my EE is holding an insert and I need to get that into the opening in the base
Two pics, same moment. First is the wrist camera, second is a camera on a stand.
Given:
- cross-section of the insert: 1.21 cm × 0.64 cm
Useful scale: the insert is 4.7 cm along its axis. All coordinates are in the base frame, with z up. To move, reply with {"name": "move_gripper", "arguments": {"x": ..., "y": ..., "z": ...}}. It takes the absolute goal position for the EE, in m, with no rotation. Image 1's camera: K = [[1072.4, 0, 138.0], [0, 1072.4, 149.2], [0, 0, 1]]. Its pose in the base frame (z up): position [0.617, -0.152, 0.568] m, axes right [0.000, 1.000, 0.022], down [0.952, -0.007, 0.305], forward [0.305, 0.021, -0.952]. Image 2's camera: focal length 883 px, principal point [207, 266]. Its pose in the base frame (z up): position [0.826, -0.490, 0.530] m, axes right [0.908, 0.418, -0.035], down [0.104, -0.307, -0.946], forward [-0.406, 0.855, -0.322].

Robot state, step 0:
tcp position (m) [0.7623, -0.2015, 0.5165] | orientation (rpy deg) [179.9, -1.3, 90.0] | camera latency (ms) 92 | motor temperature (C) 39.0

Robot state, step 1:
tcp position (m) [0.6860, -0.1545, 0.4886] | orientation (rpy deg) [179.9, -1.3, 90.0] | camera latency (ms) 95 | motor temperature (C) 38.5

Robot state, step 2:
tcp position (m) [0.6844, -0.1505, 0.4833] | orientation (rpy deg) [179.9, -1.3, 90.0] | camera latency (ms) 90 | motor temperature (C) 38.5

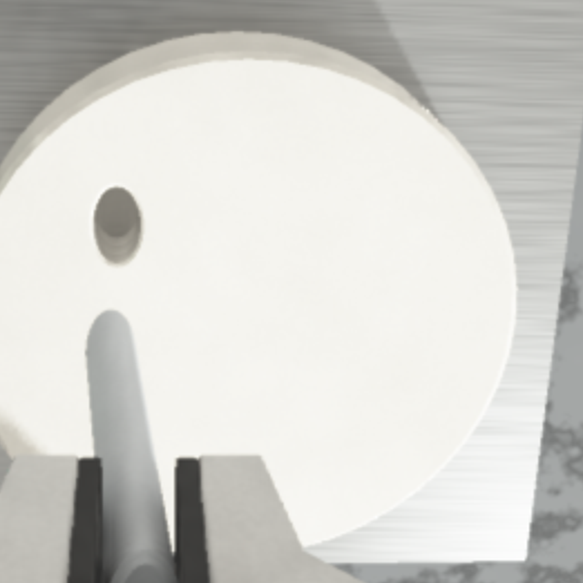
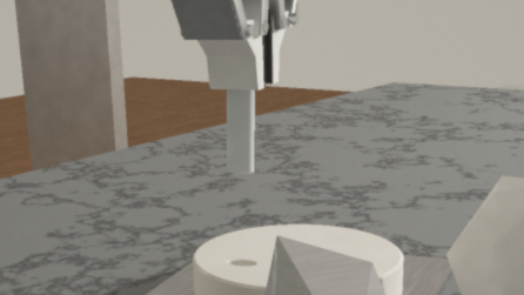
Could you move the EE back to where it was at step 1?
{"name": "move_gripper", "arguments": {"x": 0.6860, "y": -0.1545, "z": 0.4886}}
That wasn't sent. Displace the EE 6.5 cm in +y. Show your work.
Now at [0.6844, -0.1505, 0.4833]
Move by [0.0000, 0.0650, 0.0000]
x: 0.6844 + 0.0000 = 0.6844
y: -0.1505 + 0.0650 = -0.0855
z: 0.4833 + 0.0000 = 0.4833
Answer: {"name": "move_gripper", "arguments": {"x": 0.6844, "y": -0.0855, "z": 0.4833}}
